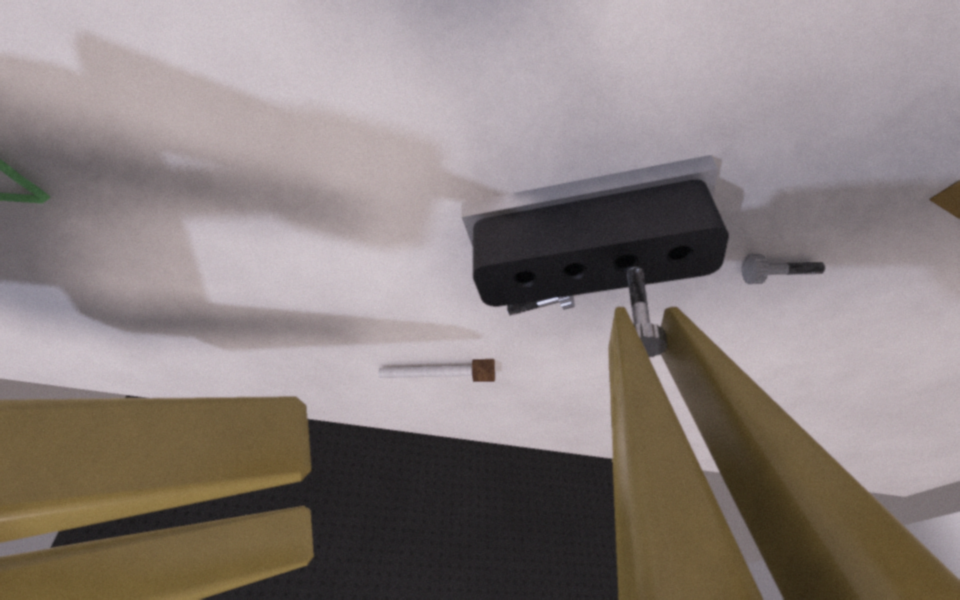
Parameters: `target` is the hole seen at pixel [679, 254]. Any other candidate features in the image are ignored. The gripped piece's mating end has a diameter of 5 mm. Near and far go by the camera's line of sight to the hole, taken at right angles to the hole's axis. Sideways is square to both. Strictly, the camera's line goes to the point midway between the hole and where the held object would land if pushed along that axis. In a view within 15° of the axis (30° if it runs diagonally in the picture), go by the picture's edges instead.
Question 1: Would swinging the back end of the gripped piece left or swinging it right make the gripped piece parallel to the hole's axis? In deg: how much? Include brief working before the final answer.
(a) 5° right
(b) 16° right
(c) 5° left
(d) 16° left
Tip at (634, 271)
20 mm back along its center line: (641, 323)
If it were straight, that would be at (648, 323)
The difference has a component of 6.4 px left
At about 3.6 px/mm, that's 6.4 / 3.6 = 1.8 mm
Its back end leans asin(1.8 / 20) = 5° that way, so its tip points right
So: a
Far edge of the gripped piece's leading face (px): (636, 276)
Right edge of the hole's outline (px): (690, 251)
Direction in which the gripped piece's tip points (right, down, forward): [0.09, -0.79, 0.60]
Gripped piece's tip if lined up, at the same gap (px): (681, 259)
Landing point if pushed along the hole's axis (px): (633, 266)
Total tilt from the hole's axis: 5°
